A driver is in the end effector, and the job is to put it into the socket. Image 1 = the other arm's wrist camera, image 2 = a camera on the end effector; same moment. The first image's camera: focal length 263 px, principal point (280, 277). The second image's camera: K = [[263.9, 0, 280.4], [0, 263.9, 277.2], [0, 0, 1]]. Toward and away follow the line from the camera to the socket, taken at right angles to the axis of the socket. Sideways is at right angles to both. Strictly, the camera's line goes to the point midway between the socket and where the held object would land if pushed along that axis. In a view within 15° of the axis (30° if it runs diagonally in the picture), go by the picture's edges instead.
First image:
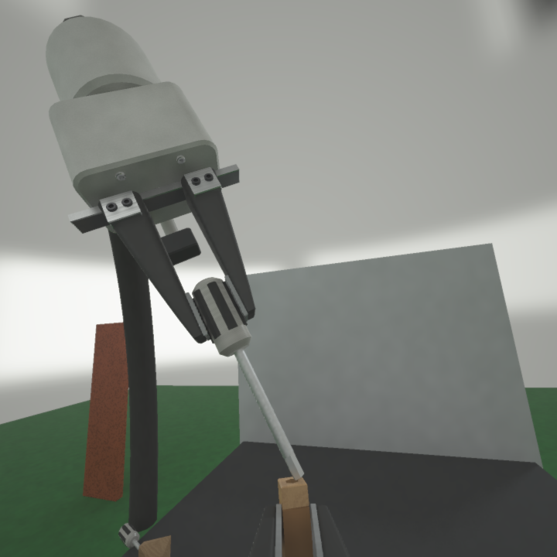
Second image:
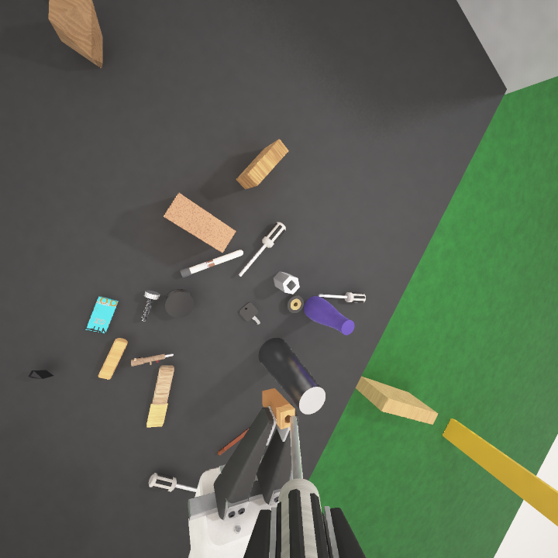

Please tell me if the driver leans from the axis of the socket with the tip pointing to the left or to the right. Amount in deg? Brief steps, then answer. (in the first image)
Tip at (299, 477)
50 mm back along its center line: (249, 374)
If it were straight, that would be at (289, 362)
The difference has a component of 40.0 px to the left
At about 1.92 px/mm, that's 40.0 / 1.92 = 20.8 mm
Its tail end leans asin(20.8 / 50) = 25° that way, so its tip points to the right
Answer: Right, 25 degrees
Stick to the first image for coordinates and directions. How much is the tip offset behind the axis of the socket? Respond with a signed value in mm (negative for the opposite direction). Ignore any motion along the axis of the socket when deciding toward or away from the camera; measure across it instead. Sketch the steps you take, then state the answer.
The first image: tip at (299, 477), socket at (291, 481)
The second image: tip at (293, 418), socket at (288, 419)
Let g be the gap along the axis, d the offset away from the first image's camera, and s the offset to the right in the first image
s ≈ 3.6 mm
In the first image it looks 1.2 mm out along the axis: 0.96 g + 0.27 d = 1.2
In the second image it looks 2.4 mm out along the axis: 0.62 g - 0.55 d + 0.55 s = 2.4
Solving: g = 1.1 mm, d = 0.5 mm
Answer: 0.5
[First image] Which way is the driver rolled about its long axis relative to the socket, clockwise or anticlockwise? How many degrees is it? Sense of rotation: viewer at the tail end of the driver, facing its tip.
Hard to tell from this view: probably between 15 degrees clockwise and 15 degrees anticlockwise. A closer look or another angle would help.
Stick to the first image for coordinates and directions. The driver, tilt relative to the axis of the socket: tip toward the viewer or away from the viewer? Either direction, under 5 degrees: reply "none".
none
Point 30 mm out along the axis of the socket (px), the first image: (286, 407)
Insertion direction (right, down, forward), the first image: [0.08, 0.92, -0.38]
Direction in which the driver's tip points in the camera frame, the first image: [0.49, 0.82, -0.30]
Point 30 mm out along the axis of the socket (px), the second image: (309, 444)
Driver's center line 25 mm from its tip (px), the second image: (294, 441)
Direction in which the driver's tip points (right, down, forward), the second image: [0.01, -0.02, 1.00]
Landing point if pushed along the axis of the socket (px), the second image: (292, 417)
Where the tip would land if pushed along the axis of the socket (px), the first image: (299, 480)
